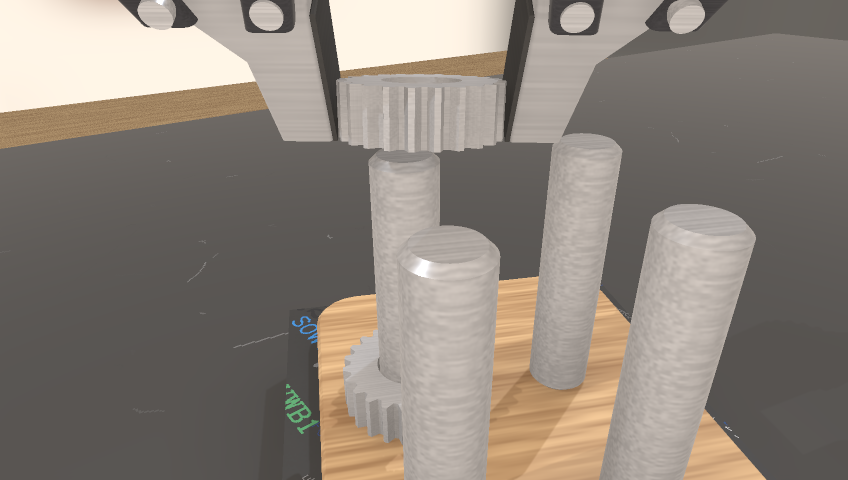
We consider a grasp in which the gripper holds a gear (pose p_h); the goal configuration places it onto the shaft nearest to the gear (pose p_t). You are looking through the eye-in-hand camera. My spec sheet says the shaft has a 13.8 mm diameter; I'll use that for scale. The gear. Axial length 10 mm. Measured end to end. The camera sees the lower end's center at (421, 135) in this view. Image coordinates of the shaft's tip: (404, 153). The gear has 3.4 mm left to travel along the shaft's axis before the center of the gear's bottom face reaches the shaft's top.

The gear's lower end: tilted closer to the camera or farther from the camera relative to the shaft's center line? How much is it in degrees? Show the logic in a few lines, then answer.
Lower end at (421, 135)
10 mm back along its center line: (421, 80)
If it were straight, that would be at (420, 81)
The difference has a component of 1.4 px farther from the camera
At about 1.16 px/mm, that's 1.4 / 1.16 = 1.2 mm
Its top leans asin(1.2 / 10) = 7° that way, so its lower end points closer to the camera
Answer: Closer, 7°
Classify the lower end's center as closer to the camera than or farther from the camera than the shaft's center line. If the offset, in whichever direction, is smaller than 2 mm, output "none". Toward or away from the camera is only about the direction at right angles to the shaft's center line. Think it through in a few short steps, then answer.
Lower end at (421, 135), shaft at (404, 153)
Gap along the axis ≈ 3.4 mm
Pushed straight on, it lands at (421, 153)
Its miss has a component of 0.1 px farther from the camera
Scale that way ≈ 1.69 px/mm
Offset = 0.1 / 1.69 = 0.1 mm
Answer: none
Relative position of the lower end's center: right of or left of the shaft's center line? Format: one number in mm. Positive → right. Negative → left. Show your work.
Lower end at (421, 135), shaft at (404, 153)
Gap along the axis ≈ 3.4 mm
Pushed straight on, it lands at (421, 153)
Its miss has a component of 17.1 px right
Scale that way ≈ 5.24 px/mm
Offset = 17.1 / 5.24 = 3.3 mm
Answer: 3.3
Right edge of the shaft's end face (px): (432, 152)
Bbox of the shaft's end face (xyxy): [376, 144, 432, 162]
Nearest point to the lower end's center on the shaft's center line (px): (403, 136)
